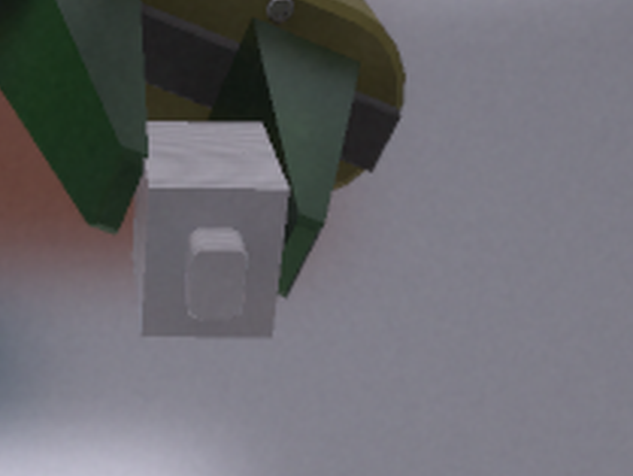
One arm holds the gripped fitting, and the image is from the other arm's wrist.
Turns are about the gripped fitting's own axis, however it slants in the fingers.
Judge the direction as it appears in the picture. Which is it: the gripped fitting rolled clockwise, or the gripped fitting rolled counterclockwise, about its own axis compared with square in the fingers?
Counterclockwise
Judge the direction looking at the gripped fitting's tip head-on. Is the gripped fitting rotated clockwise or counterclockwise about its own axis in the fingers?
Counterclockwise
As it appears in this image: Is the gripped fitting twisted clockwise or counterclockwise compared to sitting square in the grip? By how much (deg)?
Counterclockwise, 20.0°
